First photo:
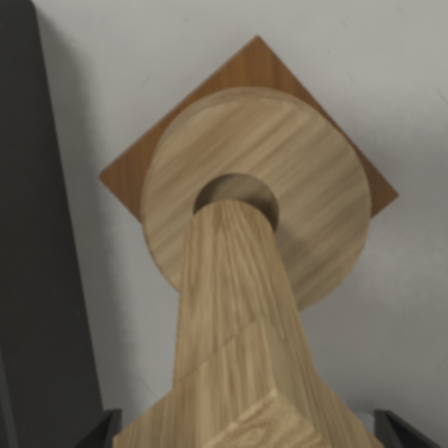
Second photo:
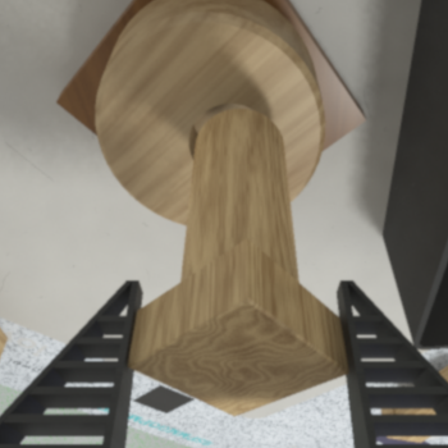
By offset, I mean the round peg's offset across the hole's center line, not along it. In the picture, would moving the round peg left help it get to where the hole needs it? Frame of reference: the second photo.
Yes

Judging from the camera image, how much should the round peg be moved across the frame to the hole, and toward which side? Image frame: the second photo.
3 mm toward the left

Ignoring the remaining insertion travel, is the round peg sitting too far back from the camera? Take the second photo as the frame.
No.

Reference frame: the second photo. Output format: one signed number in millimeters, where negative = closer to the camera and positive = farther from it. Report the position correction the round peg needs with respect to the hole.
5

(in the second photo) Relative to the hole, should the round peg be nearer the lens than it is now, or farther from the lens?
Farther
